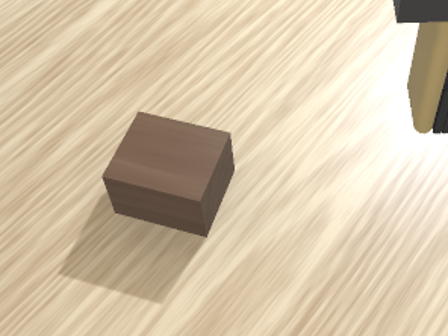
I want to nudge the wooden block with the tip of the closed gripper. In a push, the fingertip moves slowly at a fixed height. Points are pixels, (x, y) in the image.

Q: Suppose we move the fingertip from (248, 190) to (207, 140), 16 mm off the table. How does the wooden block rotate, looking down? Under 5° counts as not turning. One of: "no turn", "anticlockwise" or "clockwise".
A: anticlockwise
